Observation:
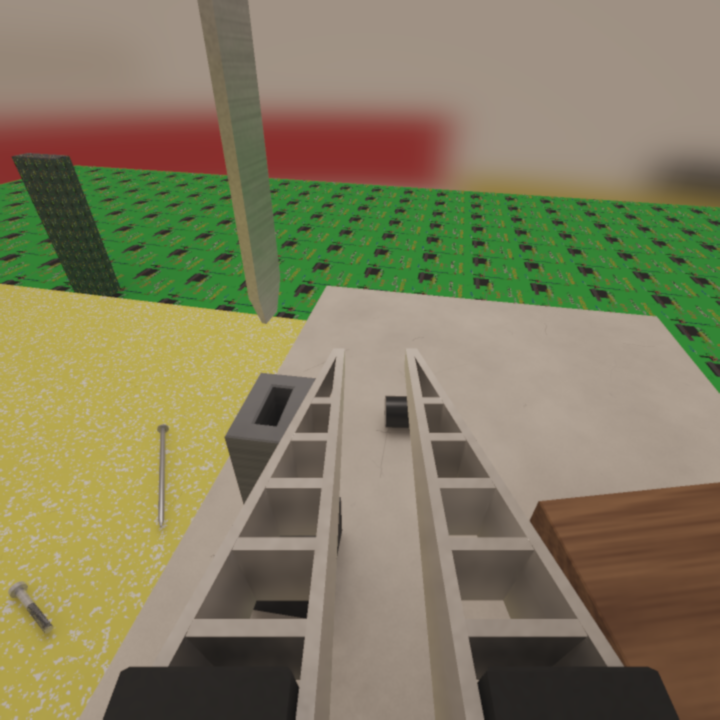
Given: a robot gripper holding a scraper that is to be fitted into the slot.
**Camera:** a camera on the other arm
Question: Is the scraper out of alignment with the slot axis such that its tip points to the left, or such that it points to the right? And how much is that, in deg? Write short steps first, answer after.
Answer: Tip at (269, 317)
50 mm back along its center line: (232, 54)
If it were straight, that would be at (230, 54)
The difference has a component of 1.3 px to the right
At about 6.27 px/mm, that's 1.3 / 6.27 = 0.2 mm
Its tail end leans asin(0.2 / 50) = 0° that way
Answer: 0 deg
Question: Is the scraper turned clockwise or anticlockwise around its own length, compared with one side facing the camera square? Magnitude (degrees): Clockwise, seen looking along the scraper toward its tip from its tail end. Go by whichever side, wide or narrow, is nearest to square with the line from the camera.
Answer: clockwise, 28 deg
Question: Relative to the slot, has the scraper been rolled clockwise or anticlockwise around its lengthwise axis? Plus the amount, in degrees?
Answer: clockwise, 5 deg
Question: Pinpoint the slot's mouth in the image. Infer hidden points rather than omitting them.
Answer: (274, 404)
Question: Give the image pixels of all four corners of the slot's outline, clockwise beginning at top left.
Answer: (272, 385), (293, 387), (276, 425), (253, 422)
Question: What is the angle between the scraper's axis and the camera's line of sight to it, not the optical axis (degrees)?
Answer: 60 deg
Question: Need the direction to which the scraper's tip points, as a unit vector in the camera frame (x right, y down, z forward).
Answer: [-0.02, 0.80, 0.60]
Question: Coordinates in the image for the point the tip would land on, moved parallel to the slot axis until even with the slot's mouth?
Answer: (282, 405)
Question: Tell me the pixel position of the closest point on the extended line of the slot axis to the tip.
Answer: (259, 316)
